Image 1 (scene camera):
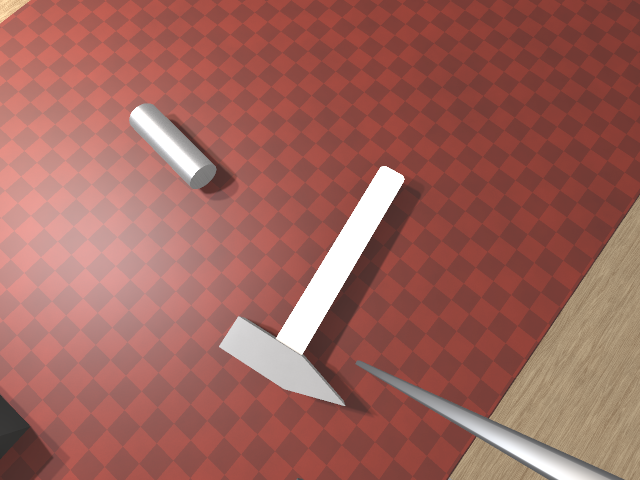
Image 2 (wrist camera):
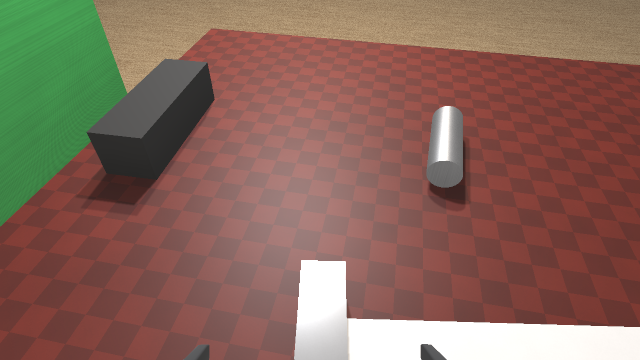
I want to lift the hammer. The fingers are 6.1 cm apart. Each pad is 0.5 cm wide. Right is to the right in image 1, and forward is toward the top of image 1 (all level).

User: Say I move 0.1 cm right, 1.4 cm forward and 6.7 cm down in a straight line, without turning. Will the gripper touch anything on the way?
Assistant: No
